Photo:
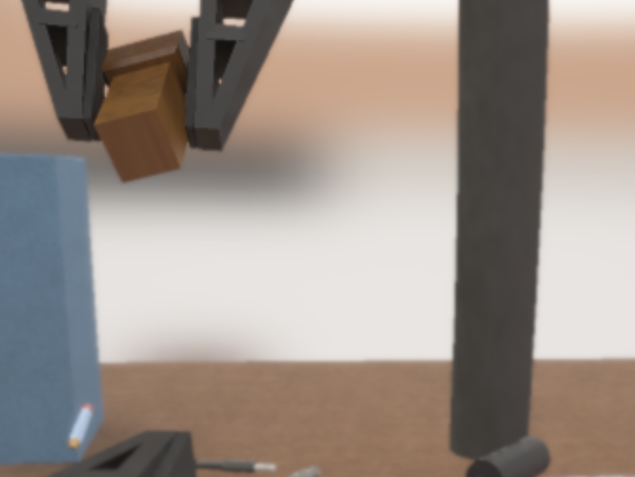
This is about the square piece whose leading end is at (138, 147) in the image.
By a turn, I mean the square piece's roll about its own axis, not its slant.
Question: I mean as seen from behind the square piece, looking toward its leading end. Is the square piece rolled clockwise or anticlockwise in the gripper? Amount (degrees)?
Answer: 19.1° clockwise
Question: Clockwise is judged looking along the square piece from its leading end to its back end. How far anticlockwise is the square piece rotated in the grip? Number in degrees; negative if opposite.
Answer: 19.1
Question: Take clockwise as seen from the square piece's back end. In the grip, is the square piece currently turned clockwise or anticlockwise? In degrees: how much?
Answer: 19.1° clockwise
